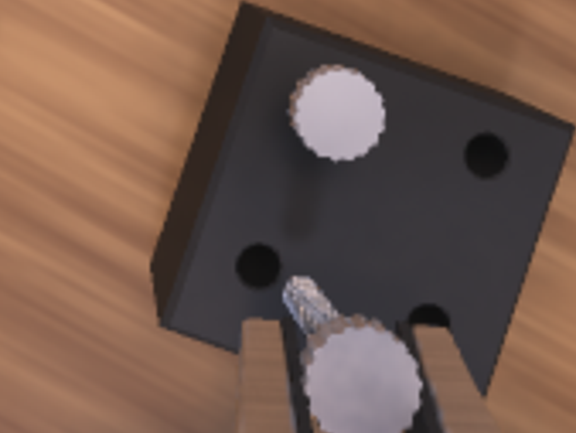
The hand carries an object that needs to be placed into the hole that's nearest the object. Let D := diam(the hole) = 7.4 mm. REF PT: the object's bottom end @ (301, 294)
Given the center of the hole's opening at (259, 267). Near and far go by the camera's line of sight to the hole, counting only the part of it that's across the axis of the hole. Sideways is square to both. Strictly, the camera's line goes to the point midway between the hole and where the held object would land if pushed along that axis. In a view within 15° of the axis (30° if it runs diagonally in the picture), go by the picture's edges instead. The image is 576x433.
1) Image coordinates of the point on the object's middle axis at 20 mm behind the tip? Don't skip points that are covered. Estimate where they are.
(328, 335)

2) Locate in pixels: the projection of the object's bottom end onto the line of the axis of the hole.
(269, 288)

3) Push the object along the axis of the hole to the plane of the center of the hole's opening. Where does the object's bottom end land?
(289, 272)

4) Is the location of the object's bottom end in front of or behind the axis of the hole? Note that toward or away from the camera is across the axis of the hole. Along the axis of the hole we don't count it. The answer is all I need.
Behind

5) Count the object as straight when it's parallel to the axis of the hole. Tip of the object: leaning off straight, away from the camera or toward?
Away
